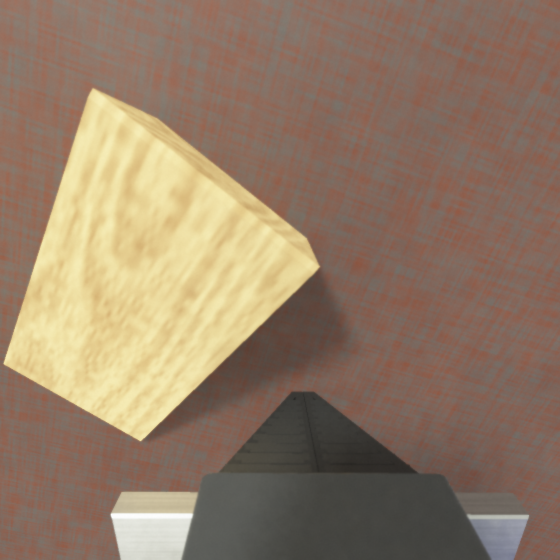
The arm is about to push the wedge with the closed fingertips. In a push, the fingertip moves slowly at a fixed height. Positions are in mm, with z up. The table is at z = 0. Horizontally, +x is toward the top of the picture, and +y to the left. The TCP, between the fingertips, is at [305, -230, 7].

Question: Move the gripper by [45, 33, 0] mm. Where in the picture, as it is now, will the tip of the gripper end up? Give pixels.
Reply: [204, 286]

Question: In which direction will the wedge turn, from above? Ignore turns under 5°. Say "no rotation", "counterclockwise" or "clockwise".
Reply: counterclockwise
